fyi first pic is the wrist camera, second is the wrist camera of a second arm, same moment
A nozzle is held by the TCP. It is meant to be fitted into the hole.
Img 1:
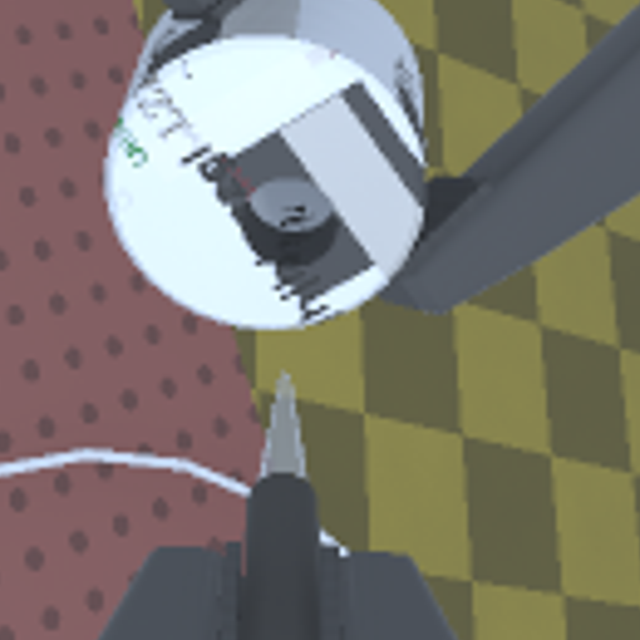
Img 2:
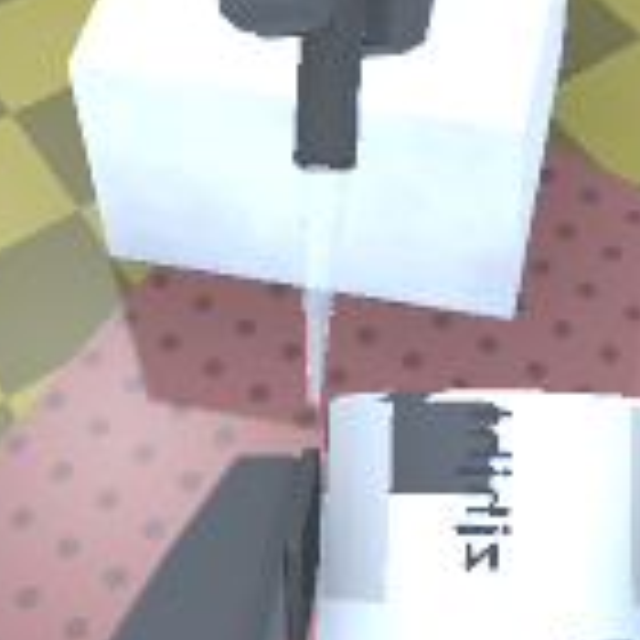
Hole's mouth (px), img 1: (289, 223)
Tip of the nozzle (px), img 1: (285, 376)
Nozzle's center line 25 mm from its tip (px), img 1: (282, 482)
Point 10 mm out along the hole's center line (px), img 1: (285, 260)
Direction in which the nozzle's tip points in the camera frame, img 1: [0.05, -0.29, 0.96]
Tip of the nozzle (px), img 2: (313, 404)
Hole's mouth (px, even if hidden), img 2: (452, 401)
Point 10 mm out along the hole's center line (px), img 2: (454, 313)
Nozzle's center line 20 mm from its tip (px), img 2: (321, 239)
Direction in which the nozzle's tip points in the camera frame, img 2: [-0.02, 0.97, -0.26]
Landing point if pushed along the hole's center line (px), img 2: (313, 405)
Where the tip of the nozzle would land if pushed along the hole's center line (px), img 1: (285, 375)
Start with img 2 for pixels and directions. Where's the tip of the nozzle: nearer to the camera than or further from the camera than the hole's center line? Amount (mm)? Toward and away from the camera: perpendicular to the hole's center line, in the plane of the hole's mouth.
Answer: 14 mm further
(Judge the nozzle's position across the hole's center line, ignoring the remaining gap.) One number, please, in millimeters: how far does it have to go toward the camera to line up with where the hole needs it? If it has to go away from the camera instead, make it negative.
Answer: +14 mm
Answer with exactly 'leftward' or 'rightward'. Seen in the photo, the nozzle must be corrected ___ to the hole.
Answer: rightward
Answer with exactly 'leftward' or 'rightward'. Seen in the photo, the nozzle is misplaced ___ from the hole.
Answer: leftward
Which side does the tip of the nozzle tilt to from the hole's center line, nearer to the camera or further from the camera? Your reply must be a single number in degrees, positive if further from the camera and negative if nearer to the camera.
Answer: 3.4
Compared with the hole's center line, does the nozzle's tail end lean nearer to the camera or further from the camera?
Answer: Nearer
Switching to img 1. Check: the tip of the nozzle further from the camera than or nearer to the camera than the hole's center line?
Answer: Further
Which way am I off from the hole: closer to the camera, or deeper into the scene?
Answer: Deeper into the scene.
